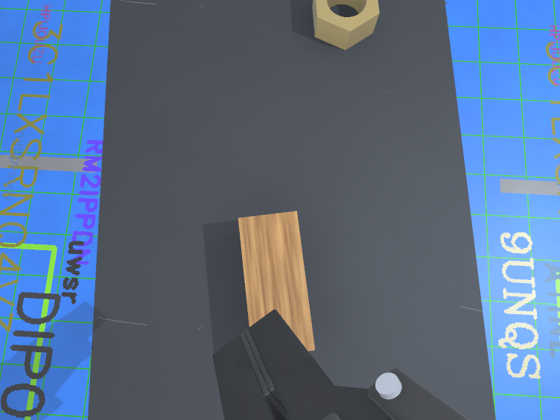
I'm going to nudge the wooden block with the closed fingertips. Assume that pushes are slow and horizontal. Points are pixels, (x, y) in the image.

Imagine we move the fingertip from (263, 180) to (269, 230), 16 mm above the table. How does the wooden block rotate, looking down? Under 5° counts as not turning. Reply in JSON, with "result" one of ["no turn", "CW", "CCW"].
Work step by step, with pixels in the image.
In the image, it goes mostly down.
The center of mass is at (275, 282).
The push's line passes through the center of mass.
Pushing down, through the center of mass, slides it with almost no turn.
Answer: {"result": "no turn"}
